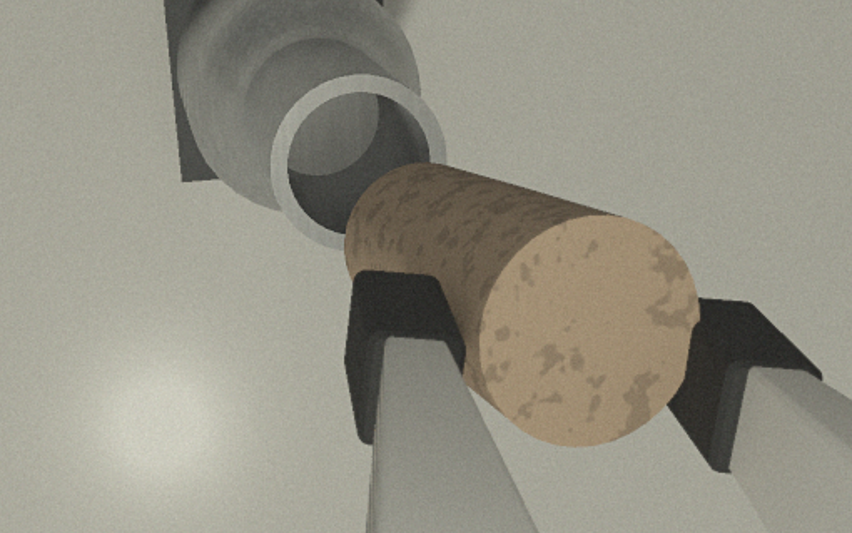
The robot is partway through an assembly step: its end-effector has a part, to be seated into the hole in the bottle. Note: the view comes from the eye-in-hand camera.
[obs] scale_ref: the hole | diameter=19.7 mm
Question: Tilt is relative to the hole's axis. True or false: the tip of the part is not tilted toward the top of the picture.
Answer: True
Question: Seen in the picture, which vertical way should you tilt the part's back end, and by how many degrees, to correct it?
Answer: Down, 2.8°
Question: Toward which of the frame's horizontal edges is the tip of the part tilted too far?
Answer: Toward the bottom edge
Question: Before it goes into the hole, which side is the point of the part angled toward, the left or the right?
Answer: It's angled toward the left.
